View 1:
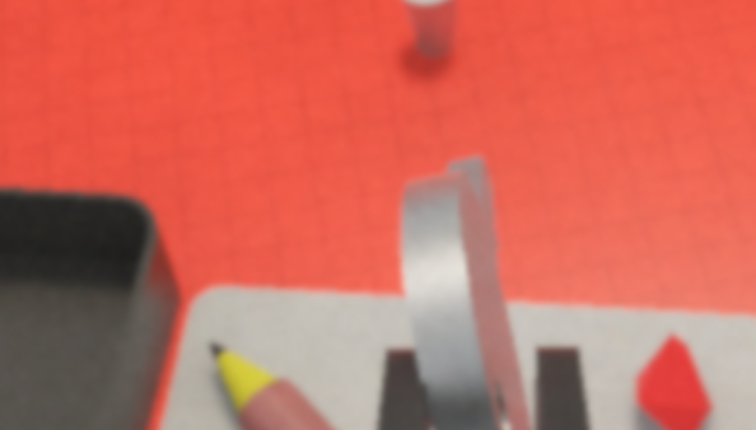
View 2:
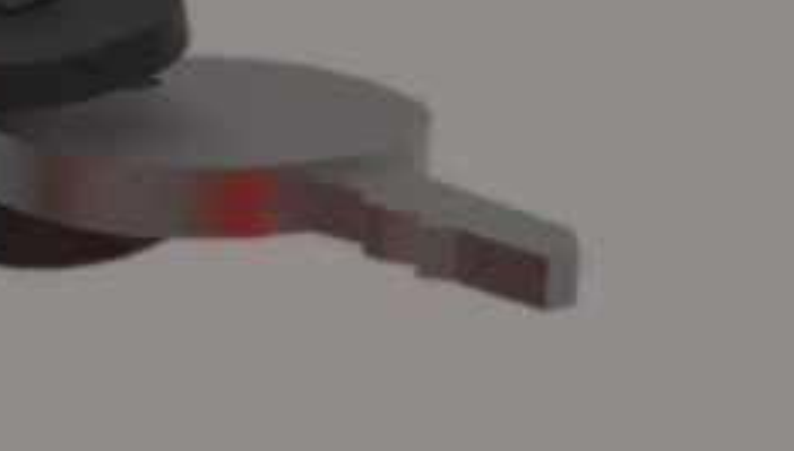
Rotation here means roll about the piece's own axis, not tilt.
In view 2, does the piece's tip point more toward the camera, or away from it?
toward
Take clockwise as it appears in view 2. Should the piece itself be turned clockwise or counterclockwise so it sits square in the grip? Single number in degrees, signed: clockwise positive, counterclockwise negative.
-13
